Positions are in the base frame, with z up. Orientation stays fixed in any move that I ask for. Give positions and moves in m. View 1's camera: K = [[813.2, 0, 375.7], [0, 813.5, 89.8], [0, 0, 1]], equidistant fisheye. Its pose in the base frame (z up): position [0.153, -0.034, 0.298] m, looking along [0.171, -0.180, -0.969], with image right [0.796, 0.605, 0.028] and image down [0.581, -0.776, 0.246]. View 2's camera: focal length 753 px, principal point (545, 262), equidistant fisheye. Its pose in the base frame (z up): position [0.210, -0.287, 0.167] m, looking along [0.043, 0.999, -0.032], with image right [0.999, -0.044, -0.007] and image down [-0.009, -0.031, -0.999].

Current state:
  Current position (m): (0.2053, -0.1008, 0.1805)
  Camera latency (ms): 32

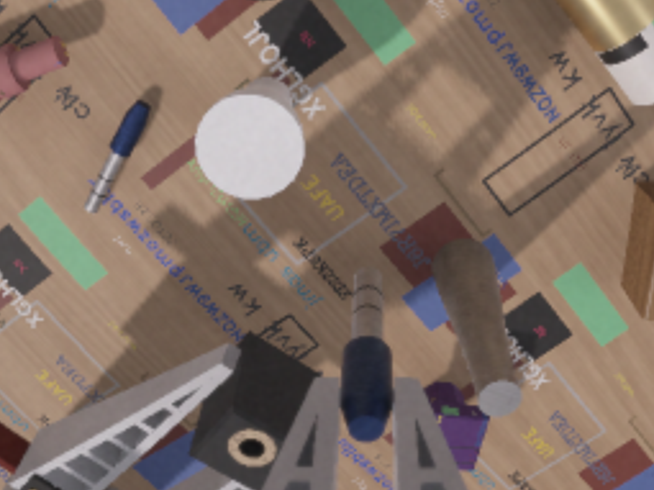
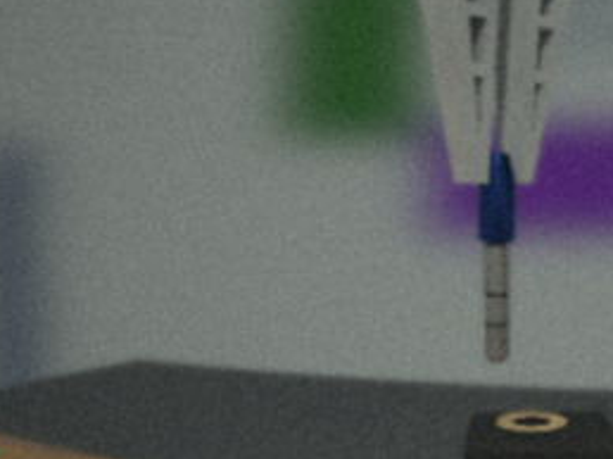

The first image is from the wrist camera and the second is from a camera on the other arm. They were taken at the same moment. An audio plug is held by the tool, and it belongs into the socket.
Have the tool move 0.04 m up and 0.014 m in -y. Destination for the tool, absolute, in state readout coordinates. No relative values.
(0.2053, -0.1148, 0.2205)
